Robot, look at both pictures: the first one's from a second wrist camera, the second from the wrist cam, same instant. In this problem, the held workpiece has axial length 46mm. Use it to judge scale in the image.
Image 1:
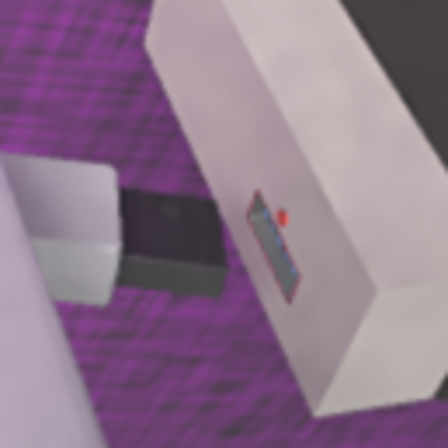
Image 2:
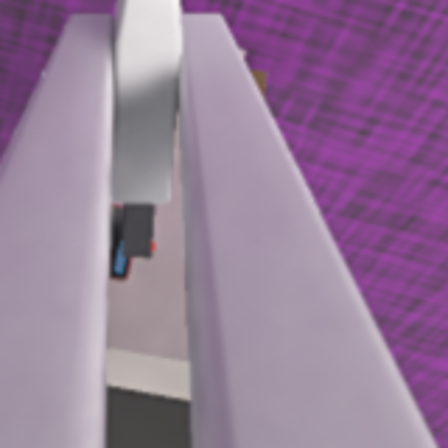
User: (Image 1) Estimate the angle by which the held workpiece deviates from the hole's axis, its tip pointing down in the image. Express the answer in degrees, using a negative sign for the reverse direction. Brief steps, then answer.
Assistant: Tip at [219, 247]
20 mm back along its center line: [41, 225]
If it were straight, that would be at [46, 271]
The difference has a component of 46.7 px up in the image
At about 9.23 px/mm, that's 46.7 / 9.23 = 5.1 mm
Its tail end leans asin(5.1 / 20) = 15° that way, so its tip points down in the image
So: 15
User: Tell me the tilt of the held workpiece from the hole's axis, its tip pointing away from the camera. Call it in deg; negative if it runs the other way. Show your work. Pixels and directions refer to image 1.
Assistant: If it were straight, the held workpiece would be seen about 68° from end-on
It's seen about 77° from end-on
Its tail end leans 77 - 68 = 9° away from the camera, so its tip points towards the camera
So: -9
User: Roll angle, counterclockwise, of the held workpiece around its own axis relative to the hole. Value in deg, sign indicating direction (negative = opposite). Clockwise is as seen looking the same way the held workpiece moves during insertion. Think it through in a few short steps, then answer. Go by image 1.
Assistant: Across its tip, its midline runs from [214, 263] to [223, 232]
Matched to the hole, that would run from [214, 260] to [223, 235]
So it's rolled about 11° counterclockwise
So: 11
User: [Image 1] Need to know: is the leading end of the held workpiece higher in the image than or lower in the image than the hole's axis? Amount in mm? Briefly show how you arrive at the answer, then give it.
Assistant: Tip at [219, 247], hole at [272, 245]
Gap along the axis ≈ 8.2 mm
Pushed straight in, it lands at [287, 238]
Its miss has a component of 5.2 px up in the image
Scale that way ≈ 8.95 px/mm
Offset = 5.2 / 8.95 = 0.6 mm
So: higher, 0.6 mm
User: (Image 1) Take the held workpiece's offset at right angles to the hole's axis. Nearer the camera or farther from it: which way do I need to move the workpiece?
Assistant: Farther from it.
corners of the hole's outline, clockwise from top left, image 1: [257, 191], [299, 276], [288, 301], [248, 217]
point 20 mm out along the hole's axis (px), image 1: [108, 268]
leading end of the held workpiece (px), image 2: [136, 230]
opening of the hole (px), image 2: [118, 241]
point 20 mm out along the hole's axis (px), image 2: [111, 174]
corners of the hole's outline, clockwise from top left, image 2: [112, 206], [140, 210], [125, 279], [96, 274]
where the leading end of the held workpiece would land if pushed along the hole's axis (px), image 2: [139, 255]
